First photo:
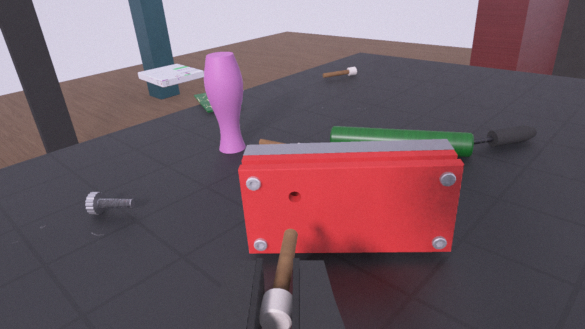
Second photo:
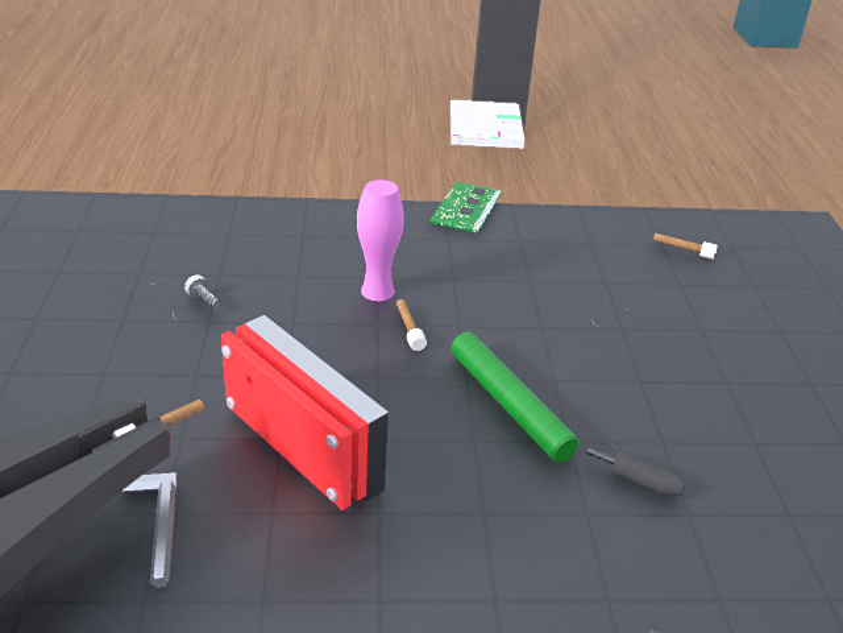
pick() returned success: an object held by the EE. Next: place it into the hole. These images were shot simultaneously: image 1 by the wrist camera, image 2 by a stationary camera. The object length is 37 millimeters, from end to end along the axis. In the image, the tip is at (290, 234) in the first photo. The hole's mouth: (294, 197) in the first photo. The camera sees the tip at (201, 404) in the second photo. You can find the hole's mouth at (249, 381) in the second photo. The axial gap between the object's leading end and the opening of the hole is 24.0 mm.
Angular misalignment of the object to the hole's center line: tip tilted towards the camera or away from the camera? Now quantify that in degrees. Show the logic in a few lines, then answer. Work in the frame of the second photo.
Tip at (201, 404)
10 mm back along its center line: (179, 414)
If it were straight, that would be at (180, 415)
The difference has a component of 0.4 px away from the camera
At about 0.86 px/mm, that's 0.4 / 0.86 = 0.5 mm
Its rear end leans asin(0.5 / 10) = 3° that way, so its tip points towards the camera
Answer: 3 deg towards
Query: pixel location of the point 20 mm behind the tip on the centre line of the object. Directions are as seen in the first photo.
(283, 276)
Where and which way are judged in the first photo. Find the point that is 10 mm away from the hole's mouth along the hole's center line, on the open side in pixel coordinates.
(293, 211)
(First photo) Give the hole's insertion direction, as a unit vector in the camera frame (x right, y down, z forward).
[0.06, -0.46, 0.89]
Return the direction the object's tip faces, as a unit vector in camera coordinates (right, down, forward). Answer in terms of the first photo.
[0.11, -0.46, 0.88]
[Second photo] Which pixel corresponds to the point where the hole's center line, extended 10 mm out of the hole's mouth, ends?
(230, 390)
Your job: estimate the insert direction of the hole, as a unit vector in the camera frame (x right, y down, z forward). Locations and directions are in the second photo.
[0.73, -0.37, 0.58]
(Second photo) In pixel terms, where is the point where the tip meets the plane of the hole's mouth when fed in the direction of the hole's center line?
(249, 381)
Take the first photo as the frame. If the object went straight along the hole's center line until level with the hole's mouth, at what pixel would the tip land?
(294, 196)
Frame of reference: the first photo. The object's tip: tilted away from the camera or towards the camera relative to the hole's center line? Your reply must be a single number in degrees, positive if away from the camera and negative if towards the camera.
-1
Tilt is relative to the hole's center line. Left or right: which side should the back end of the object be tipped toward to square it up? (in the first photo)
Right
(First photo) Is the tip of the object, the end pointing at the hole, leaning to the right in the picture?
Yes
